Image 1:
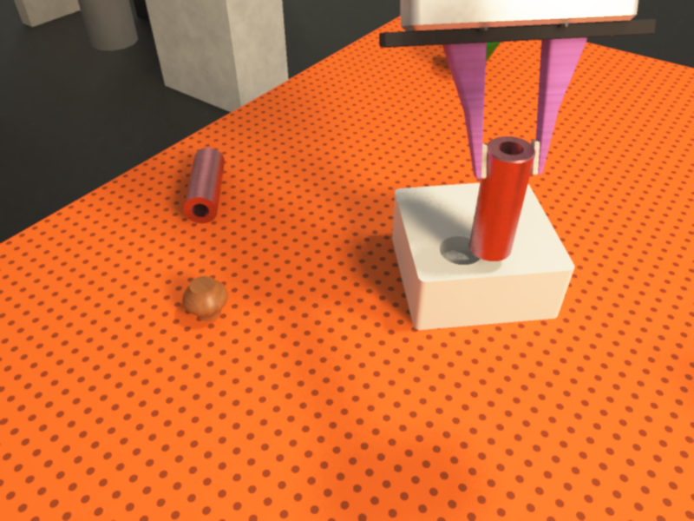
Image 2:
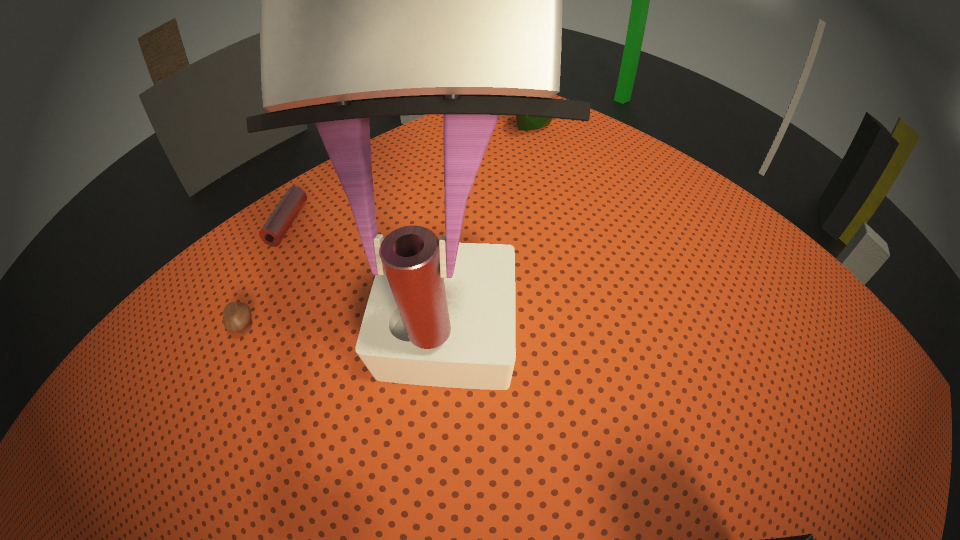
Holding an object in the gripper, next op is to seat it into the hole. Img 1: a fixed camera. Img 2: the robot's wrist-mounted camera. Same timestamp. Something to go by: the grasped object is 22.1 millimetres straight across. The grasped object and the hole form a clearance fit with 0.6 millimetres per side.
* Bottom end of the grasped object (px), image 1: [490, 247]
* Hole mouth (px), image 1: [461, 250]
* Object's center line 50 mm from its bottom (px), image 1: [507, 166]
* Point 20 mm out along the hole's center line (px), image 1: [465, 221]
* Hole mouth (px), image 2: [409, 322]
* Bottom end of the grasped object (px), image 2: [428, 329]
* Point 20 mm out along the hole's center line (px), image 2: [403, 301]
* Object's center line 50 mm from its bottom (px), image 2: [412, 263]
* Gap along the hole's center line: 8 mm
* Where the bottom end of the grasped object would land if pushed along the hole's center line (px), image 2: [430, 337]
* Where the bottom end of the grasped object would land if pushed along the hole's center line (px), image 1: [487, 258]

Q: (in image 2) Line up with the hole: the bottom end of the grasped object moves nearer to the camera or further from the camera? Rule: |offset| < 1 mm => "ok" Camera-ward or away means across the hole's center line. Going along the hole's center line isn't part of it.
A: Further

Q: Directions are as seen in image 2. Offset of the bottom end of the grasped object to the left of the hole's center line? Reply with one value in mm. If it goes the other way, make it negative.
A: -8

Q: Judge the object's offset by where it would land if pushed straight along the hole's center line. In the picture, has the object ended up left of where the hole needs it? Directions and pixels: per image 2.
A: No

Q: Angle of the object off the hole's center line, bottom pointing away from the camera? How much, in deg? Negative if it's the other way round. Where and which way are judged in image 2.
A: 0

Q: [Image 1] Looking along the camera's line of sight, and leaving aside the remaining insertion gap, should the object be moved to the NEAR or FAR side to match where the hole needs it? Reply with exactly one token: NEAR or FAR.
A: FAR
